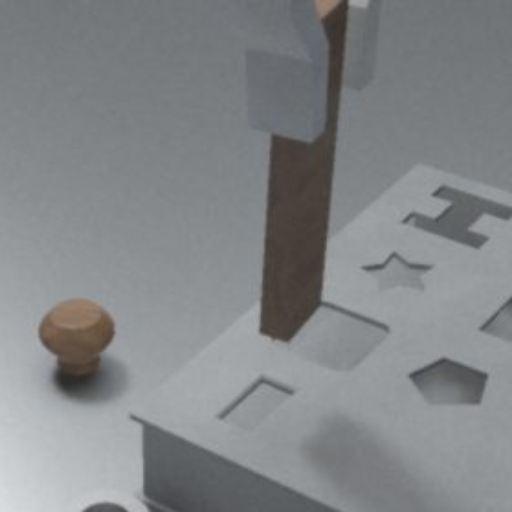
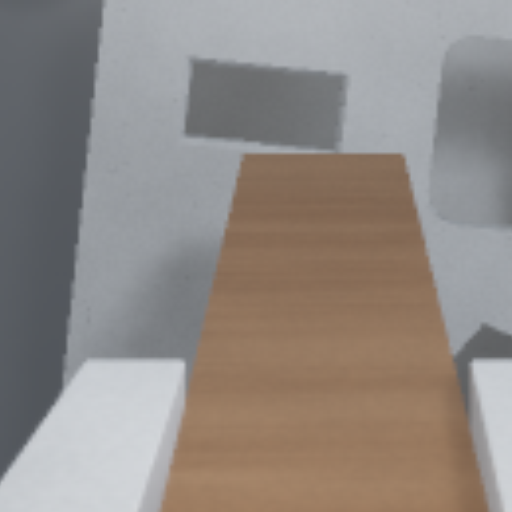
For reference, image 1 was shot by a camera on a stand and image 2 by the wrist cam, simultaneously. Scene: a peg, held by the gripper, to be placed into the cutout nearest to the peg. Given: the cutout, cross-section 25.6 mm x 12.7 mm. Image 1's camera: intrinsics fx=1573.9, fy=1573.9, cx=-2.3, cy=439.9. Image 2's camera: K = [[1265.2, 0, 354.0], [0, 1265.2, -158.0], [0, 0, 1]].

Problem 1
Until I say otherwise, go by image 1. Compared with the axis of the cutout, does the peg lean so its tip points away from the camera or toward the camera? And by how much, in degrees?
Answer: toward, 0.5°
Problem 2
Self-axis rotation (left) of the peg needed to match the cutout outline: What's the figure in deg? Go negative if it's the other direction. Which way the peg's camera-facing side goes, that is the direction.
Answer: 6.3
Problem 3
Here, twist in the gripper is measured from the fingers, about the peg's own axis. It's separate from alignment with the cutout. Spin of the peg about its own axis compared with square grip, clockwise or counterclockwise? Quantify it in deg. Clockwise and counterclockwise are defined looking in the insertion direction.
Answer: 0.0°
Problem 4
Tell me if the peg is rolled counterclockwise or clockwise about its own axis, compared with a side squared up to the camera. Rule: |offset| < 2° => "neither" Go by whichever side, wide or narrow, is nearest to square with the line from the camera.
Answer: clockwise
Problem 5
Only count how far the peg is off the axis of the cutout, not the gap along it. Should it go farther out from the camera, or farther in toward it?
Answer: Farther in toward the camera, 7.3 mm.
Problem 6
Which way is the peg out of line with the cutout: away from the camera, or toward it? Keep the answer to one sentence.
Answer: It is out of line away from the camera.
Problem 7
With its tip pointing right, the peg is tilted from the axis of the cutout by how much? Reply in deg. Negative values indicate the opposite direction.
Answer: -1.1
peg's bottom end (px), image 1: (290, 319)
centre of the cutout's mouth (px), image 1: (257, 403)
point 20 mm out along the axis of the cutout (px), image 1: (259, 355)
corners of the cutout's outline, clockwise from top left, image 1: (219, 416), (262, 376), (295, 390), (251, 431)
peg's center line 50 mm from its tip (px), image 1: (300, 184)
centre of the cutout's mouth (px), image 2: (262, 108)
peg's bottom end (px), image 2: (323, 189)
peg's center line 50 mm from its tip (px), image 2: (323, 330)
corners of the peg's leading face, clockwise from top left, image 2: (242, 154), (403, 153), (403, 224), (242, 225)
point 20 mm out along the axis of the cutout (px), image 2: (254, 137)
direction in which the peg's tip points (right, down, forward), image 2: [-0.03, -0.02, 1.00]
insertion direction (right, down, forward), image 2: [-0.01, -0.01, 1.00]
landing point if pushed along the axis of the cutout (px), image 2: (325, 139)
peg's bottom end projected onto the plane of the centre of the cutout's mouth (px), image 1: (286, 390)
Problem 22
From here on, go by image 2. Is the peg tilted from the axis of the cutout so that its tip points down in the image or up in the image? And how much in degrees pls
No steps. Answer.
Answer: up, 0.8°
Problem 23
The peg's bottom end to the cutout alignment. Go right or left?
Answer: left
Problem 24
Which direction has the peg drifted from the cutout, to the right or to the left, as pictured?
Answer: It has drifted to the right.
